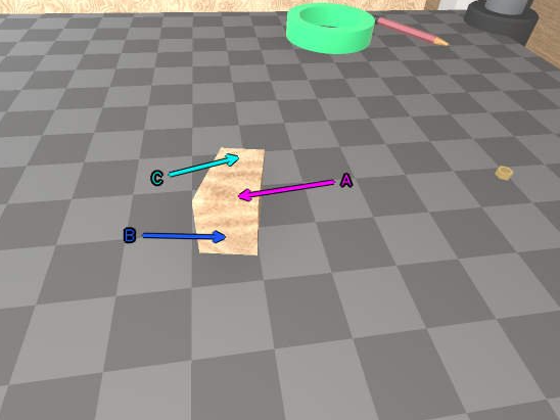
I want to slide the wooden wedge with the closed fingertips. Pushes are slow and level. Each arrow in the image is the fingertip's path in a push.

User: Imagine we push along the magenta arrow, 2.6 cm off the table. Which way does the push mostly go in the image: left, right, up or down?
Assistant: left

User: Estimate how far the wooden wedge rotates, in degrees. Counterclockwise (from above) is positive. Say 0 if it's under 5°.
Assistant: -24
